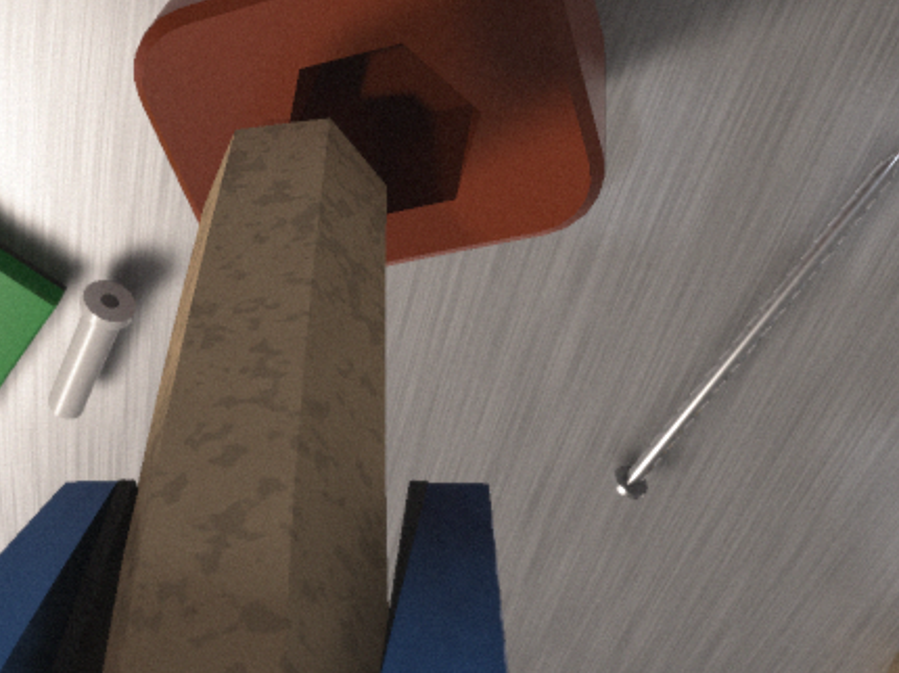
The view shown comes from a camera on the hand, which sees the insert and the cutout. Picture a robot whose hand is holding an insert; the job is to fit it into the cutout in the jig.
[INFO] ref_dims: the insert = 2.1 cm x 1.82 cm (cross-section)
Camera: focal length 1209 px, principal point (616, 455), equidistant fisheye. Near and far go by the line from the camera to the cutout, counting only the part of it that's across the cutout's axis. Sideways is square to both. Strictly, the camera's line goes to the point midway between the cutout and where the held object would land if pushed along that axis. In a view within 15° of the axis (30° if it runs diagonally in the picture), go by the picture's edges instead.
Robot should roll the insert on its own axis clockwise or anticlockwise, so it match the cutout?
anticlockwise
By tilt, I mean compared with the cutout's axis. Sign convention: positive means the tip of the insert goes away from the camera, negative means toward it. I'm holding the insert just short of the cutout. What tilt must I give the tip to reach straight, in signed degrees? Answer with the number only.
-6
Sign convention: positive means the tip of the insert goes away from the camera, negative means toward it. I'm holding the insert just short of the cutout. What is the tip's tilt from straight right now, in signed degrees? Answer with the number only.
6
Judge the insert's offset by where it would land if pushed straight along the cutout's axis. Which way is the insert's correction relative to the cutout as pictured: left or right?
Right
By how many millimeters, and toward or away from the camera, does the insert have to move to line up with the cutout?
6.5 mm toward the camera.
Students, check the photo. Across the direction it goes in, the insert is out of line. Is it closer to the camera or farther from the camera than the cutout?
Farther
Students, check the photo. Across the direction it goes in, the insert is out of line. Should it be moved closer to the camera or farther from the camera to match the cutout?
Closer
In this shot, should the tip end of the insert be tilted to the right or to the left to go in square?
It should be tilted to the right.
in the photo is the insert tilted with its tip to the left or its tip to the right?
left
